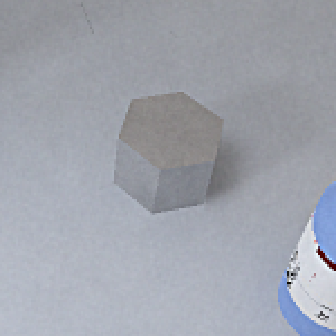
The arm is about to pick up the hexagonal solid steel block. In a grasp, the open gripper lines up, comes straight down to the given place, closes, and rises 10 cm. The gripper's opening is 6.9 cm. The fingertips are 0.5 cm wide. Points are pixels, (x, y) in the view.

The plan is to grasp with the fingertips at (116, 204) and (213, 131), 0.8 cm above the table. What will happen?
It's held firmly, and lifts cleanly.
